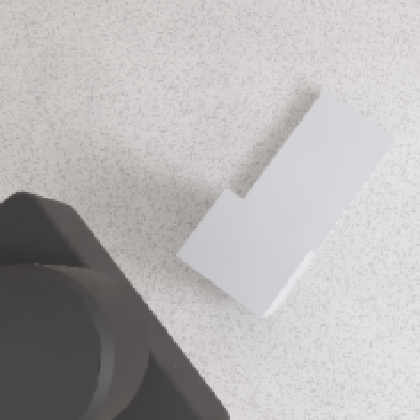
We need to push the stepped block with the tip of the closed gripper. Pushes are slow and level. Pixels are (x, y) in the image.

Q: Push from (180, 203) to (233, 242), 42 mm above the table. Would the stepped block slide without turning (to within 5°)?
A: No
